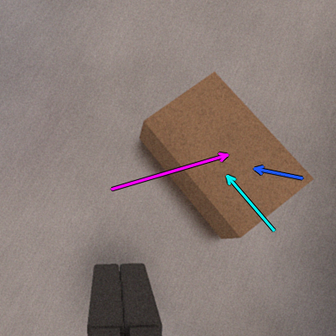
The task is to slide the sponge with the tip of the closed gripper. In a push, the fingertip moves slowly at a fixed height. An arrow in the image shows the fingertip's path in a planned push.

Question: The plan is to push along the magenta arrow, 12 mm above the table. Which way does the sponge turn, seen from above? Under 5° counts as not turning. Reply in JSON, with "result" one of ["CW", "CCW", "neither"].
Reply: {"result": "neither"}
